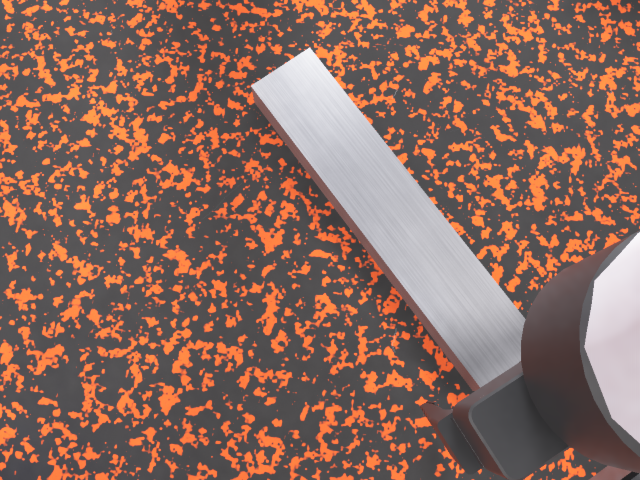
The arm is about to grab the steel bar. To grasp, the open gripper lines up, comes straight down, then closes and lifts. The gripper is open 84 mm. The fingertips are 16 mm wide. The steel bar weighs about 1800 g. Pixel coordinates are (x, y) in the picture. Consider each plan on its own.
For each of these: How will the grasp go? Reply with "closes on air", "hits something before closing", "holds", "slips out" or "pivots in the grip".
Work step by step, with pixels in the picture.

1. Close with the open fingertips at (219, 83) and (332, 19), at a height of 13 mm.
Way in: clear.
Between the pads: nothing. They close 6 mm to the side of it.
Answer: closes on air

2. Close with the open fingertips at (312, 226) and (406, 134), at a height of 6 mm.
Way in: clear.
The fingers overlap it by 17 mm from their tips.
Width at the pads: 47 mm
Once gripped, the pads press on it about 10° from head-on.
Weight: about 1800 g
Center of mass: (388, 213), 28 mm horizontally from the middle of where it's gripped
That's more twist than the pads can resist.
Answer: pivots in the grip
